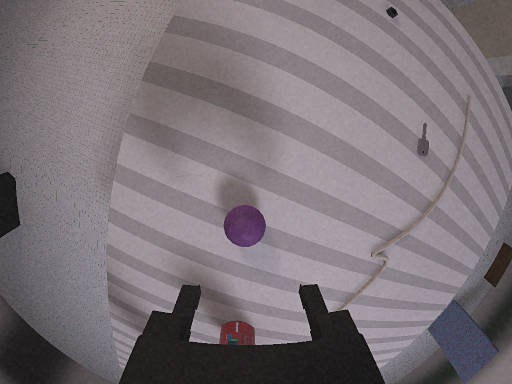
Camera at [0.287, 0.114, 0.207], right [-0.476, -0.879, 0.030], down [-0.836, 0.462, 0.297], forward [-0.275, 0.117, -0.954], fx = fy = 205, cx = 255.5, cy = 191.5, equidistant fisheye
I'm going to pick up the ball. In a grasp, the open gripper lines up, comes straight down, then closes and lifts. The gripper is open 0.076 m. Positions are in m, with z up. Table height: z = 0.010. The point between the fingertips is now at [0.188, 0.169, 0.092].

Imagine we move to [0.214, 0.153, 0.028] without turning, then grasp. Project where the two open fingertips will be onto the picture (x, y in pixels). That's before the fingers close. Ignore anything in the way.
[211, 219] and [289, 219]

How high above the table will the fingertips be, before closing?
0.018 m

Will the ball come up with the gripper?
Yes.

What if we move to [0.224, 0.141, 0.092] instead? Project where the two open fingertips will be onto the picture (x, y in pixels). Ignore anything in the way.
[203, 240] and [317, 239]

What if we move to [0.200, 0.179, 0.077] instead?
[186, 270] and [278, 271]
